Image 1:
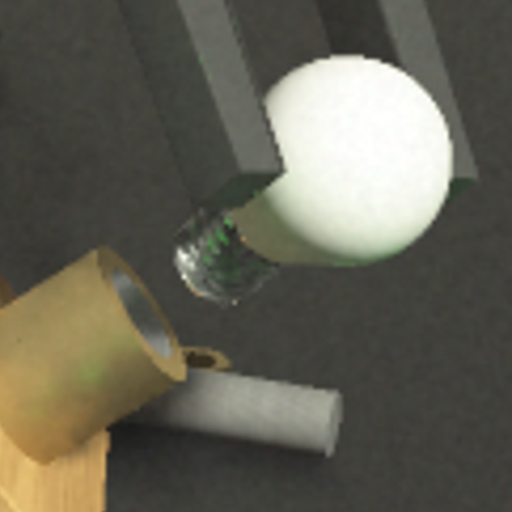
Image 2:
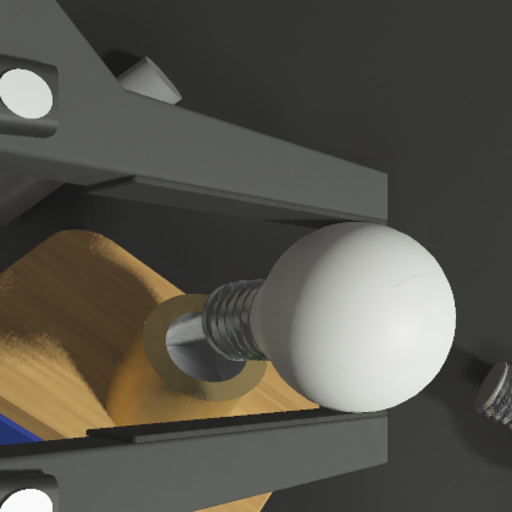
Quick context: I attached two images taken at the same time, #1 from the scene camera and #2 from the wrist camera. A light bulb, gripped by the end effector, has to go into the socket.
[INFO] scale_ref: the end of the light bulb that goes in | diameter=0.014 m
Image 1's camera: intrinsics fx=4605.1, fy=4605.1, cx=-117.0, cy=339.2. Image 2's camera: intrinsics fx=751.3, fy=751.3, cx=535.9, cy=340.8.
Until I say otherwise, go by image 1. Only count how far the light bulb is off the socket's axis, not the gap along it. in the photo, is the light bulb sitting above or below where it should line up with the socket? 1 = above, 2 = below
1
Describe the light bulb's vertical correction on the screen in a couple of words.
Move it down
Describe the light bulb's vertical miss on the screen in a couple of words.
Too far up
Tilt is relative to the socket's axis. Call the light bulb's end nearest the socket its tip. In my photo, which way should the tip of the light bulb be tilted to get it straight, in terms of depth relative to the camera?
Toward the camera
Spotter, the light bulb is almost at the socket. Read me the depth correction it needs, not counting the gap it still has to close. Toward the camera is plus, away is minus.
-1.3 mm
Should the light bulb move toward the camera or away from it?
away
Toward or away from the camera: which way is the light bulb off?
Toward the camera
